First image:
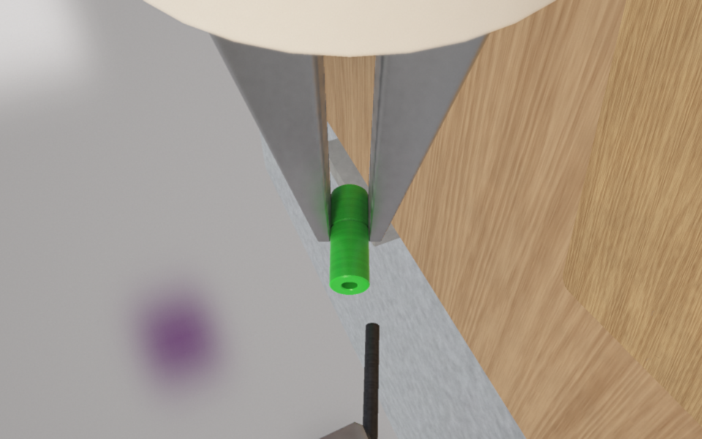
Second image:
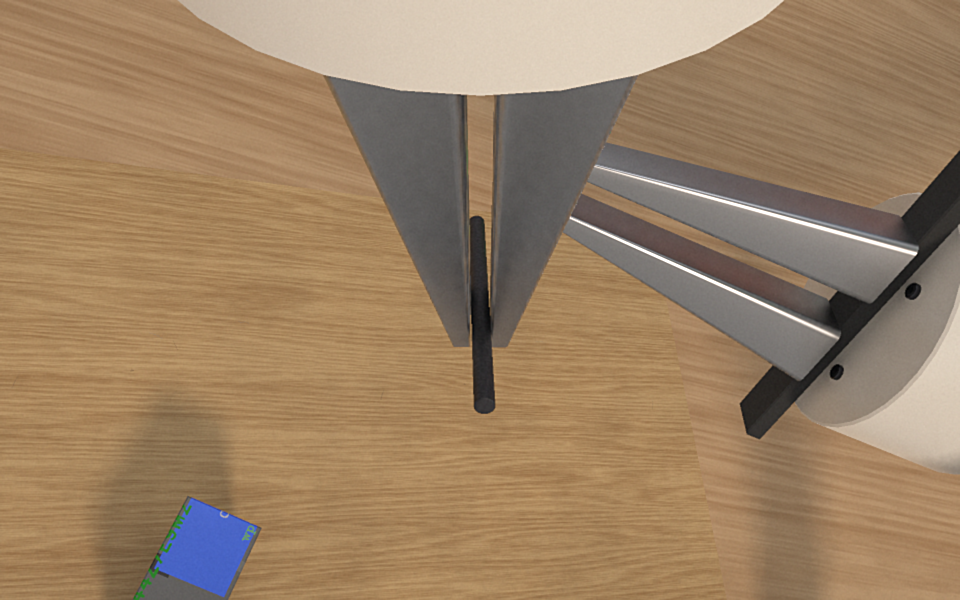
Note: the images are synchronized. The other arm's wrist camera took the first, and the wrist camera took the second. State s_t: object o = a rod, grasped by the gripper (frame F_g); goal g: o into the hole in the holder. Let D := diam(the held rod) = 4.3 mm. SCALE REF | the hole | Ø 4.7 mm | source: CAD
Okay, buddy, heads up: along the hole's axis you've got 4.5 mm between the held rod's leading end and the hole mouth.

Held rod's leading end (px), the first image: [372, 325]
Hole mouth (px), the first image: [349, 286]
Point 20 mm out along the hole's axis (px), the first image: [349, 353]
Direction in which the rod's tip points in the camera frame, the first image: [0.04, -0.82, 0.57]
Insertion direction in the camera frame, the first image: [0.00, -0.83, 0.56]
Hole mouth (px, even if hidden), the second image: [545, 212]
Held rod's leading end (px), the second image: [476, 222]
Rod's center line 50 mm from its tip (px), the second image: [481, 343]
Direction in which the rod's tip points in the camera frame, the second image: [-0.02, -0.59, 0.81]
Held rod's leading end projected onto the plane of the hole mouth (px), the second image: [476, 212]
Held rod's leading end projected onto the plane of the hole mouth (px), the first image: [372, 311]
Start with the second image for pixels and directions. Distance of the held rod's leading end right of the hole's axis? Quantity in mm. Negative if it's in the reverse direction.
-18
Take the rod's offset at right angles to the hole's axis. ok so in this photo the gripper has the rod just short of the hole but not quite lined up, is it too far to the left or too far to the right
too far to the left
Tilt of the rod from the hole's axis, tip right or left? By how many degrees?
Left, 1.7 deg
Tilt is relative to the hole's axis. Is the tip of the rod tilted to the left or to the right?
The tip is tilted to the left.
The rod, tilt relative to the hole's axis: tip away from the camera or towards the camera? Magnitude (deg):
Away, 1.9 deg
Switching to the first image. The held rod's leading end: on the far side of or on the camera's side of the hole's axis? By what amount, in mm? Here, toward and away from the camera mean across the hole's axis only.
Far side, 17 mm
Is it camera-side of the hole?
No.
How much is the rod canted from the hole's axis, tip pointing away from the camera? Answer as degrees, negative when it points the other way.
0.7
